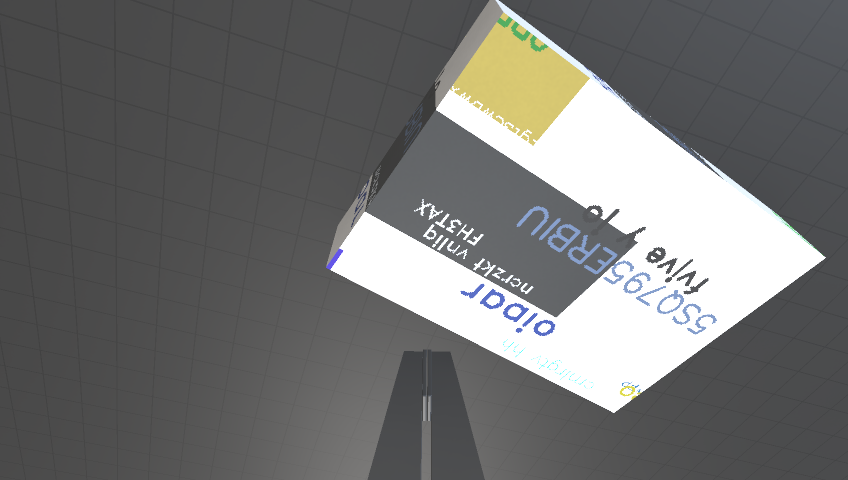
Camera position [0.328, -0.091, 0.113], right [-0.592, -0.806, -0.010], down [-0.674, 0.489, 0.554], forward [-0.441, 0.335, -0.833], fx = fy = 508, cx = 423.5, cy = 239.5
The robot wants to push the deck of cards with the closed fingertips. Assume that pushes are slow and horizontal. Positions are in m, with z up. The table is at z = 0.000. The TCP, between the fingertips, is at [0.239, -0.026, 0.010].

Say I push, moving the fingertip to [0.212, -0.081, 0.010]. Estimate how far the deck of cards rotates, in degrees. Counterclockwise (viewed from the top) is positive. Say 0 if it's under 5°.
28

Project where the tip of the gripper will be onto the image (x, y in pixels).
[648, 335]

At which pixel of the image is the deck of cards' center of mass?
[563, 240]
